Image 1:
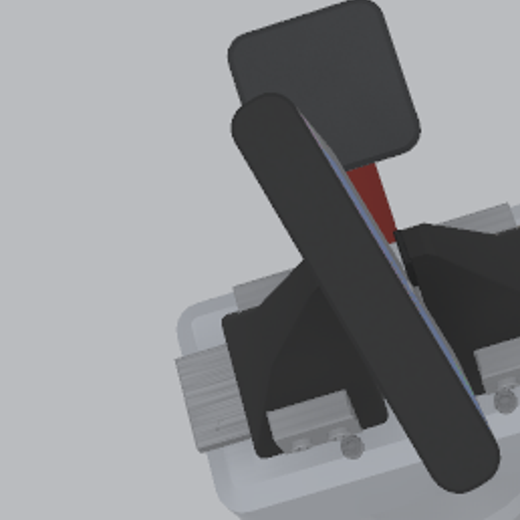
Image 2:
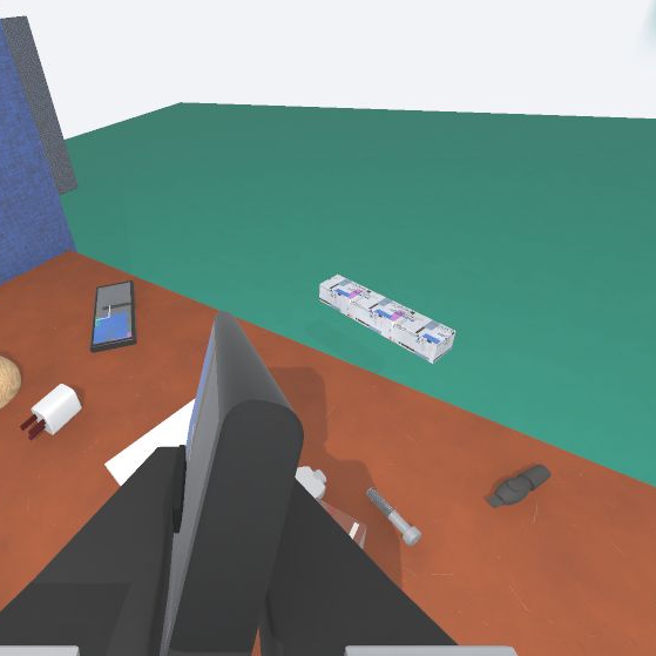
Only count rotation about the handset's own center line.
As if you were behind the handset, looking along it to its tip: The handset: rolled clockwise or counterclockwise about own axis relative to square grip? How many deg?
Clockwise, 13°
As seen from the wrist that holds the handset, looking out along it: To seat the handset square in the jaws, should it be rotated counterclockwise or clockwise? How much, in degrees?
Counterclockwise, 13°
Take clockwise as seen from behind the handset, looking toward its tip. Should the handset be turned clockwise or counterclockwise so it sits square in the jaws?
Counterclockwise
